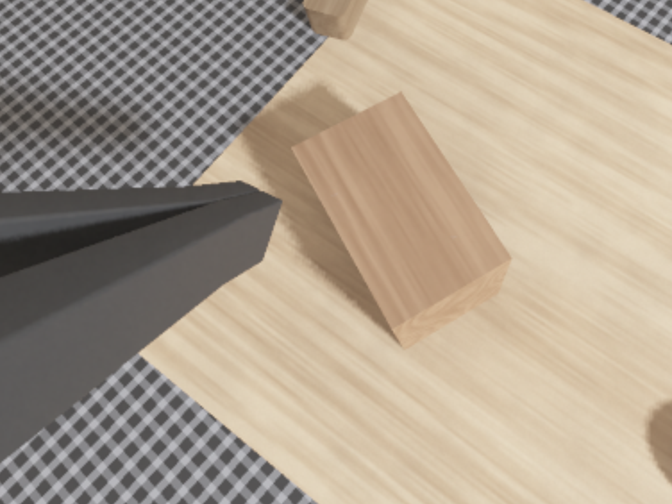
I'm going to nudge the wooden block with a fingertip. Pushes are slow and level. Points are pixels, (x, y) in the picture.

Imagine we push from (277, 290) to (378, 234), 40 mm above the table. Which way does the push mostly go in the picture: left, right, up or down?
right

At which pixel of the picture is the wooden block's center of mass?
(403, 226)

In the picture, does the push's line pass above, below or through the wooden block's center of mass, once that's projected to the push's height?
Through it

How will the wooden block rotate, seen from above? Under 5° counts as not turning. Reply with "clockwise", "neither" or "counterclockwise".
neither
